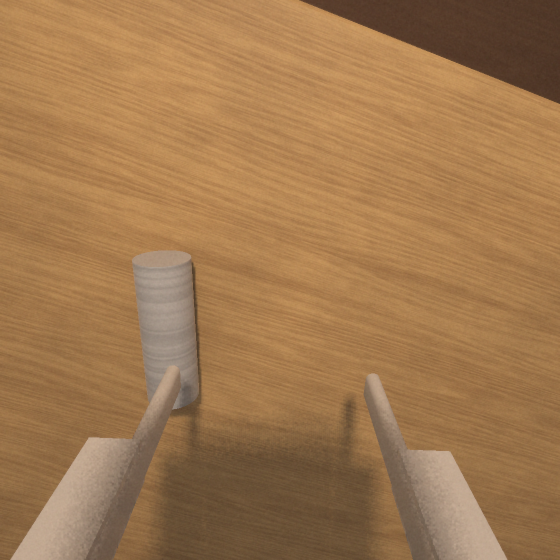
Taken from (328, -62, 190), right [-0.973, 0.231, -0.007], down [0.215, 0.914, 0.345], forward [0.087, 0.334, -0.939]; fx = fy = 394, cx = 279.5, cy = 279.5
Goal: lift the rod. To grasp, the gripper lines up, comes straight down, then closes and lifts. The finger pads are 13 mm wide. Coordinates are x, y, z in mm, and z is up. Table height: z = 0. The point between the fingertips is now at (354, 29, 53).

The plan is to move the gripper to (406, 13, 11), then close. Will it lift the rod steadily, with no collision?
Yes.
